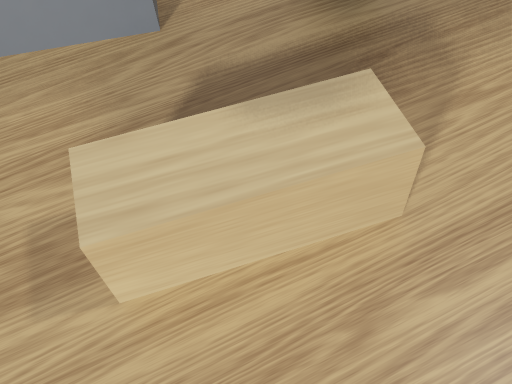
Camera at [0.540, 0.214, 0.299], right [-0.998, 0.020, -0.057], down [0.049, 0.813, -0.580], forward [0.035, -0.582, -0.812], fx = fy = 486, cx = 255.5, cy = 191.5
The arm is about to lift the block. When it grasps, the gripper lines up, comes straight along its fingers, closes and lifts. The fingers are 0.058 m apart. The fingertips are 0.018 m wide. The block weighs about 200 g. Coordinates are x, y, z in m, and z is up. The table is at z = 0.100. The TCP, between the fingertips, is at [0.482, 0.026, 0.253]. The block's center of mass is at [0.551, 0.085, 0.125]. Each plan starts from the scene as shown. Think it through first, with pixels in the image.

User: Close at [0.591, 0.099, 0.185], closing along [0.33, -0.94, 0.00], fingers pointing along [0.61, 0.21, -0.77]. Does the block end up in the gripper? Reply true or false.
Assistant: Open fingertips: [98, 64] and [131, 181]
Their height above the table: 0.085 m
Way in: clear.
Between the pads: nothing. They close 0.038 m short of it.
Answer: false

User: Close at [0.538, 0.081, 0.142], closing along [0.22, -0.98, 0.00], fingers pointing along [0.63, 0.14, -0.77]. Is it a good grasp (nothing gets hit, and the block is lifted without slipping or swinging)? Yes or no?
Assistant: Open fingertips: [258, 103] and [294, 205]
Their height above the table: 0.042 m
Way in: clear.
The fingers overlap it by 0.018 m from their tips.
Width at the pads: 0.050 m
Once gripped, the pads press on it about 5° from head-on.
Weight: about 200 g
Center of mass: [246, 184]
The pads can hold that.
Answer: Yes
